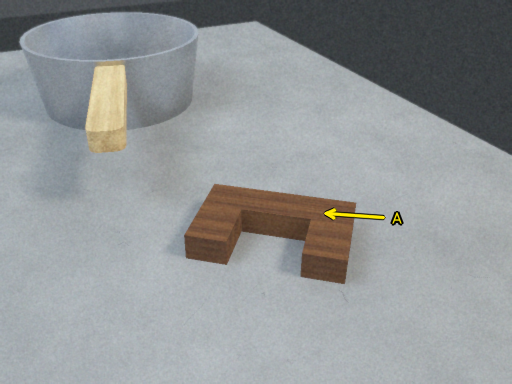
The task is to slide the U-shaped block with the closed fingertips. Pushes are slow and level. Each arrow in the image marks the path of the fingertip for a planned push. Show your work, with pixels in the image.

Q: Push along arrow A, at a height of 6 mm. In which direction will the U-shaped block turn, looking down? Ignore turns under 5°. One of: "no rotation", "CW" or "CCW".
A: Center of mass: [275, 225]
Path: [383, 217] to [326, 213]
Looking along the push, its line passes 20 mm right of the center of mass.
Pushing on the right turns it counterclockwise.
Answer: CCW
